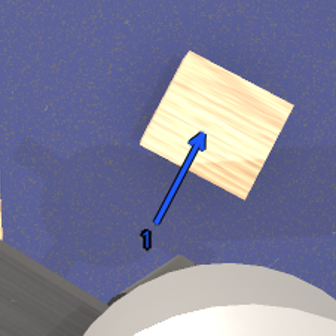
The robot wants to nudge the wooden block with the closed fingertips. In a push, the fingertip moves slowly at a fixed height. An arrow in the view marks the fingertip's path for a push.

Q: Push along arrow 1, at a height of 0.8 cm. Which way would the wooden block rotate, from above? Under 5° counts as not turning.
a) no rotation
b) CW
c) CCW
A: a
